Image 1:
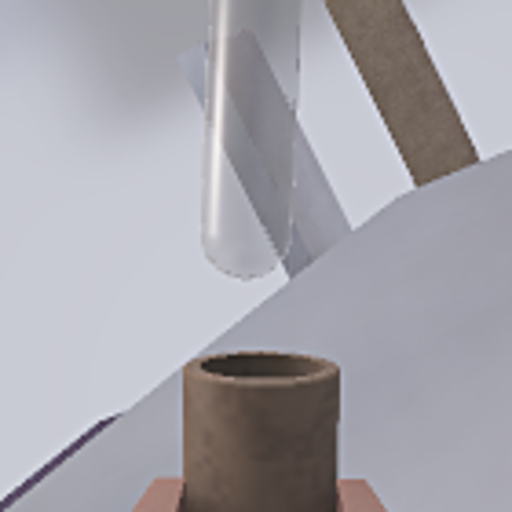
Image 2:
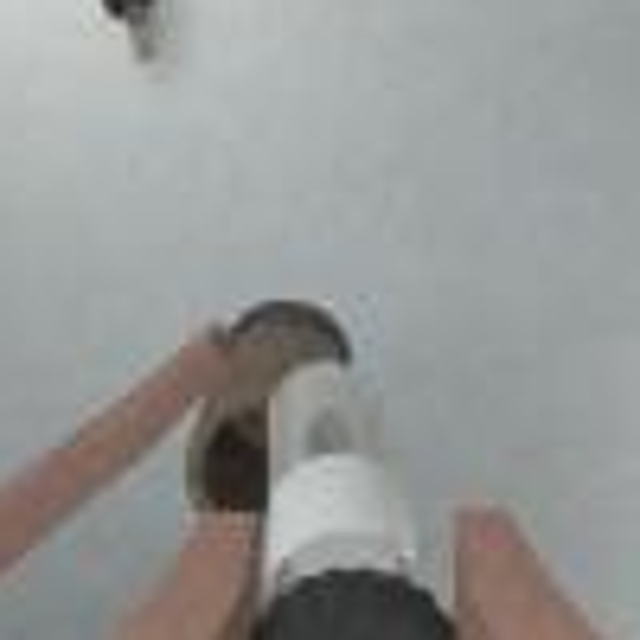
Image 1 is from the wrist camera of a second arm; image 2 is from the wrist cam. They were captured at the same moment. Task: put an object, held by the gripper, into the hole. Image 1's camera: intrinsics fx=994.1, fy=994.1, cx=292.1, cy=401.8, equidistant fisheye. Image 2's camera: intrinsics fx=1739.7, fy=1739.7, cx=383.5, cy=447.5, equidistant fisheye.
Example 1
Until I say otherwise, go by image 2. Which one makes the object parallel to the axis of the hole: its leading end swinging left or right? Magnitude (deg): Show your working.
Leading end at (324, 405)
50 mm back along its center line: (339, 536)
If it were straight, that would be at (316, 536)
The difference has a component of 22.5 px right
At about 10.53 px/mm, that's 22.5 / 10.53 = 2.1 mm
Its back end leans asin(2.1 / 50) = 2° that way, so its leading end points left
So: 2 deg right

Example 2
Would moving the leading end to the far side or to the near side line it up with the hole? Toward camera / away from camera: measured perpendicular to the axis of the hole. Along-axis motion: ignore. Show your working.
Image 2: leading end at (324, 405), hole at (268, 471)
Image 1: leading end at (243, 278), hole at (261, 365)
Let g be the gap along the axis, d the offset away from image 2's camera, and s the offset to the right in image 2
s ≈ 6.1 mm
In image 2 it looks -9.0 mm out along the axis: 0.29 g + 0.96 d - 0.04 s = -9.0
In image 1 it looks 13.2 mm out along the axis: 0.98 g - 0.16 d + 0.12 s = 13.2
Solving: g = 10.7 mm, d = -12.4 mm
So: Far side
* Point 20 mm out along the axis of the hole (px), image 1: (263, 222)
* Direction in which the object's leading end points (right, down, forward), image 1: [-0.05, 0.98, 0.21]
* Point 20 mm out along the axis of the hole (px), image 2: (260, 518)
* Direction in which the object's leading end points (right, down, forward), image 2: [-0.06, -0.27, 0.96]
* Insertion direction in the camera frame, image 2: [-0.02, -0.27, 0.96]
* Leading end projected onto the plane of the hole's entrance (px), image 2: (326, 385)
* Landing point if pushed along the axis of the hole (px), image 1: (243, 347)
